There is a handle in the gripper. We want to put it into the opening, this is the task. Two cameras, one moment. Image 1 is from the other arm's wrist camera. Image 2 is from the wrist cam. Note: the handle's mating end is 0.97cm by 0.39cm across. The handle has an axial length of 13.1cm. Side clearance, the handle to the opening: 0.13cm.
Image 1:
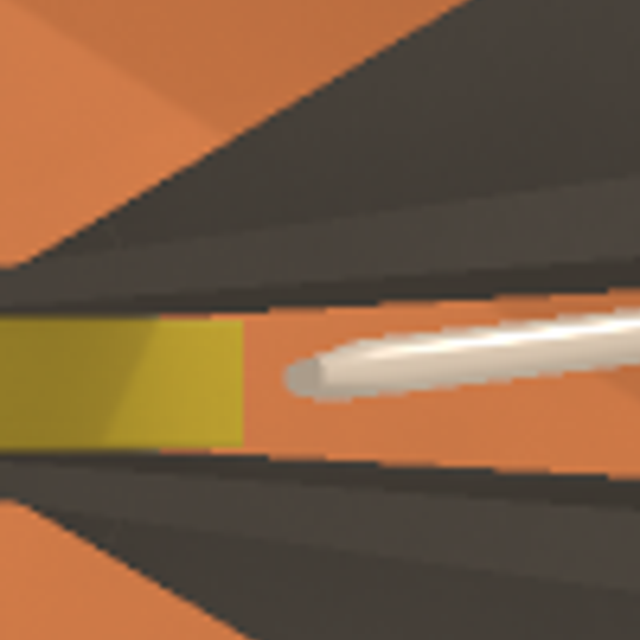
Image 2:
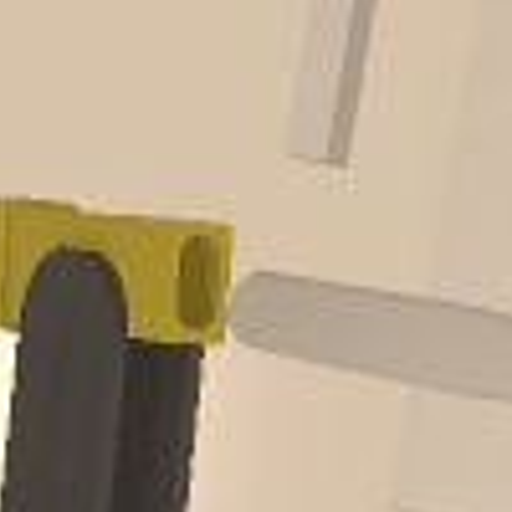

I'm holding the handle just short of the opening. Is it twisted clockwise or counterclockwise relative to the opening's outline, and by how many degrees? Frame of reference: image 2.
Clockwise, 10 degrees.

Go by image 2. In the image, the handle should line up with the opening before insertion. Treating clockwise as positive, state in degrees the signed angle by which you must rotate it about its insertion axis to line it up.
-10°

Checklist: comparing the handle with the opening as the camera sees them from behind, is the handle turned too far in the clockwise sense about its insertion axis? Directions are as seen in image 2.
Yes

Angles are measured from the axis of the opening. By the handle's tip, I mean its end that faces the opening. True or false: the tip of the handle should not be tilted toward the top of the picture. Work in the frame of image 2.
True

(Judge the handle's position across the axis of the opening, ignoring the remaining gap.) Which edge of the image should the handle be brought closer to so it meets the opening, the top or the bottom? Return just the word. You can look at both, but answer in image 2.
top

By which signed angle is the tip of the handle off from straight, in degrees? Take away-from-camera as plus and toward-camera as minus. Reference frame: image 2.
+6°

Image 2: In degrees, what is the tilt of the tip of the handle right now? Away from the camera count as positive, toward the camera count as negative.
+6°

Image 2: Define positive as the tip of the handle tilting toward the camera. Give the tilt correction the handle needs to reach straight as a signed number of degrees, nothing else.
6
